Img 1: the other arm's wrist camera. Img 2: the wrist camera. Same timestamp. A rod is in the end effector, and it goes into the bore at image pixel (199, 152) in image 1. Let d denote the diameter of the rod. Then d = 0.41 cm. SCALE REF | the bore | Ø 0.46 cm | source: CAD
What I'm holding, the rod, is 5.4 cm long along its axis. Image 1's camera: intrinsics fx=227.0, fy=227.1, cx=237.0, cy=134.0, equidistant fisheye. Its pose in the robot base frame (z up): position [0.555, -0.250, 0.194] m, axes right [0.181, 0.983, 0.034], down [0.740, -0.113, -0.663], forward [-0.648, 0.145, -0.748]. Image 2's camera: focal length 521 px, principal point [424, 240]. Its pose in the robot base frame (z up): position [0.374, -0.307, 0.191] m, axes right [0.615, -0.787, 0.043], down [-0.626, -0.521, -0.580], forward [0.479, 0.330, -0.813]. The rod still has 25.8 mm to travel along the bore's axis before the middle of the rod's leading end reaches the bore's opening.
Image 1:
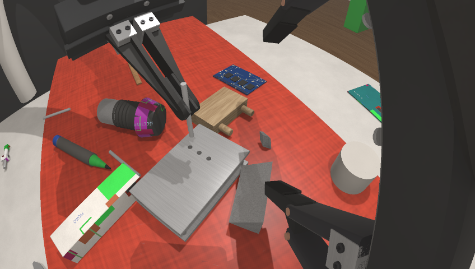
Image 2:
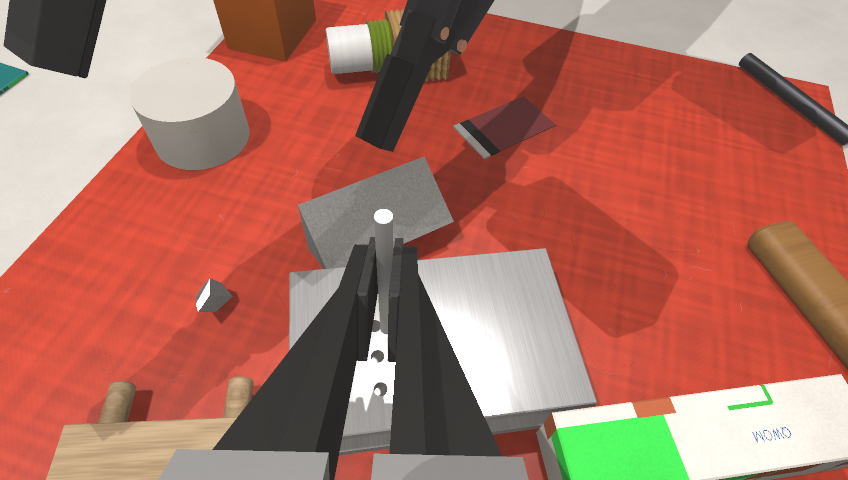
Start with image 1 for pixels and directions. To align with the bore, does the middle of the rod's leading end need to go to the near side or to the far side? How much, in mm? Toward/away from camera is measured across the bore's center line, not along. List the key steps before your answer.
Image 1: tip at [191, 135], bore at [199, 152]
Image 2: tip at [387, 328], bore at [377, 356]
Let g be the gap along the axis, d the offset away from image 1's camera, and s the offset to the right in image 1
s ≈ -4.1 mm
In image 1 it looks 15.3 mm out along the axis: 0.61 g + 0.79 d + 0.01 s = 15.3
In image 2 it looks 8.0 mm out along the axis: 0.39 g - 0.69 d + 0.6 s = 8.0
Solving: g = 25.9 mm, d = -0.5 mm
Answer: far side, 0.5 mm
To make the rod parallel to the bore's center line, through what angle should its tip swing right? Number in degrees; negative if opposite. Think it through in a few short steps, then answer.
Tip at [191, 135]
50 mm back along its center line: [184, 88]
If it were straight, that would be at [184, 88]
The difference has a component of 0.0 px left
At about 1.42 px/mm, that's 0.0 / 1.42 = 0.0 mm
Its back end leans asin(0.0 / 50) = 0° that way
Answer: 0
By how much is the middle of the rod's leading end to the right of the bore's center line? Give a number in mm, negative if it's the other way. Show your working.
Tip at [191, 135], bore at [199, 152]
Gap along the axis ≈ 25.8 mm
Pushed straight in, it lands at [195, 153]
Its miss has a component of 4.3 px left
Scale that way ≈ 1.06 px/mm
Offset = 4.3 / 1.06 = 4.1 mm
Answer: -4.1
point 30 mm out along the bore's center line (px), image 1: [195, 131]
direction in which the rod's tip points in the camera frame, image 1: [-0.03, 0.66, 0.75]
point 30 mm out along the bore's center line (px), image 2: [374, 315]
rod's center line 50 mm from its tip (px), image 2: [383, 228]
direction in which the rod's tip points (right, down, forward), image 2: [-0.04, 0.58, 0.81]
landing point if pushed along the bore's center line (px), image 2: [388, 361]
